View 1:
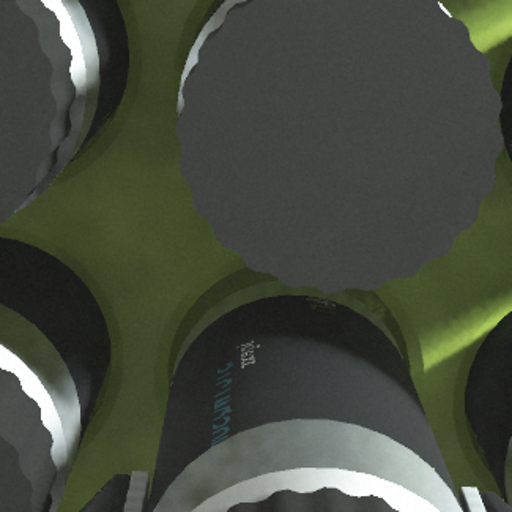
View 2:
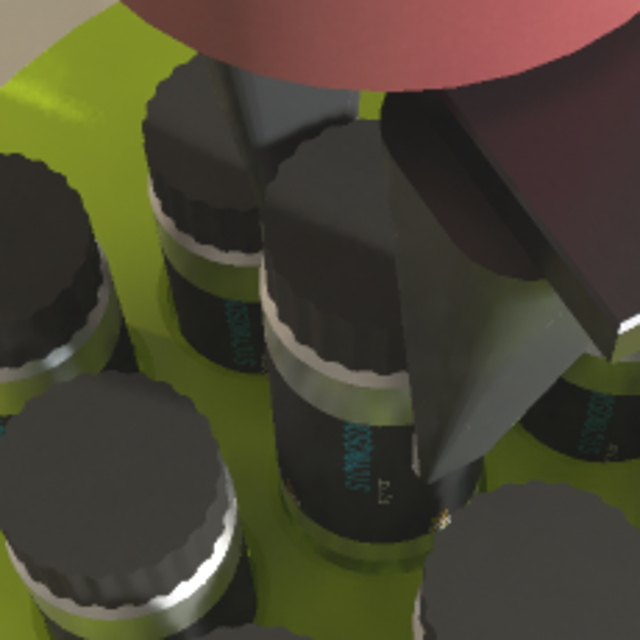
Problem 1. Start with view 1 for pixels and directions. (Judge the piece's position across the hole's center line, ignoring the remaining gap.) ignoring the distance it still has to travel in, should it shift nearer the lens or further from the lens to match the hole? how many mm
nearer the lens, 1 mm
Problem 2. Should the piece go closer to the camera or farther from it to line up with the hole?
Closer
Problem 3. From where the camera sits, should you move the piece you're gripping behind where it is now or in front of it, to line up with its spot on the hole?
In front
